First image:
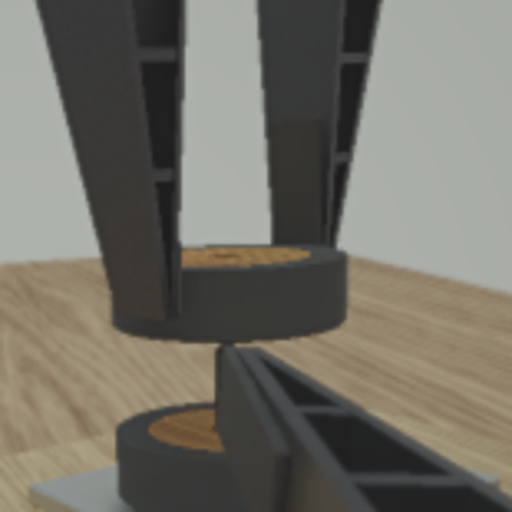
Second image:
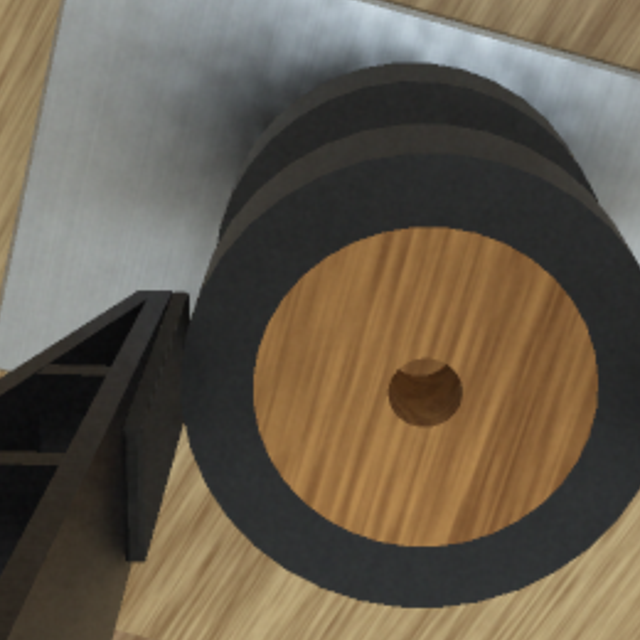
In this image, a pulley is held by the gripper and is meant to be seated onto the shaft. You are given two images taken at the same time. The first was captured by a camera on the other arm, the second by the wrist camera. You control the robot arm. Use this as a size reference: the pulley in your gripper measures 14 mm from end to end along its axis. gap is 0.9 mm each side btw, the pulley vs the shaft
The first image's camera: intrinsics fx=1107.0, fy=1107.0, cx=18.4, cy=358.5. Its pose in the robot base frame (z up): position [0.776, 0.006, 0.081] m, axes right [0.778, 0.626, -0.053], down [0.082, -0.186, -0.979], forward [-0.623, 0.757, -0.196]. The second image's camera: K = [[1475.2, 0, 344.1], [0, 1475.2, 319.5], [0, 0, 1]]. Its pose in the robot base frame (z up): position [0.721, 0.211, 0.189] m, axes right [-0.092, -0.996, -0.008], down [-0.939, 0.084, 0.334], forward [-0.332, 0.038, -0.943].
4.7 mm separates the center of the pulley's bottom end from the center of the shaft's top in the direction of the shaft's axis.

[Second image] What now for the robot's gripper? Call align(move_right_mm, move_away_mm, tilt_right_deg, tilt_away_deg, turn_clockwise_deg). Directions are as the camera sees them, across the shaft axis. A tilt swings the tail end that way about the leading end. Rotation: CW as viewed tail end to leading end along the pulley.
align(0.0, 0.0, 0, 0, 0)
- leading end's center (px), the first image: [227, 322]
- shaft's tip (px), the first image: [227, 344]
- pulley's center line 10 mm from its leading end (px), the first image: [226, 274]
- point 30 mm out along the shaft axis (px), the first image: [225, 200]
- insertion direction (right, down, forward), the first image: [0.05, 0.98, 0.20]
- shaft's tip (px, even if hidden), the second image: [418, 329]
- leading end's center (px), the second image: [419, 343]
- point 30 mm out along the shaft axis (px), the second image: [430, 441]
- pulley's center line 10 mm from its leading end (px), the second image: [423, 378]
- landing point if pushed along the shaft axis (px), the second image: [418, 329]
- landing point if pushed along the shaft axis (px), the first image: [227, 344]

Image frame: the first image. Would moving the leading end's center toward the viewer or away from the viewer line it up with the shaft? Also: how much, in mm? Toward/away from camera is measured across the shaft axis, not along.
0.0 mm
